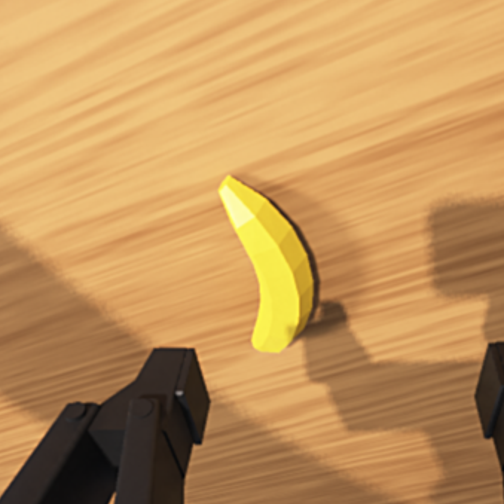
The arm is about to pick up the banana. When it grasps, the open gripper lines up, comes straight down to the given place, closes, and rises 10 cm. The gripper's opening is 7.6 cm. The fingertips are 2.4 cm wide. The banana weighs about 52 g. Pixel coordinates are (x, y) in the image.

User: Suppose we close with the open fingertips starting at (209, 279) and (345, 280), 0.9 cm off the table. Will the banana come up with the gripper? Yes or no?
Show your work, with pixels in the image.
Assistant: Way in: clear.
The fingers overlap it by 1.6 cm from their tips.
Width at the pads: 3.0 cm
Once gripped, the pads press on it about 5° from head-on.
Weight: about 52 g
Center of mass: (276, 282), 0.5 cm horizontally from the middle of where it's gripped
The pads can hold that.
Answer: Yes
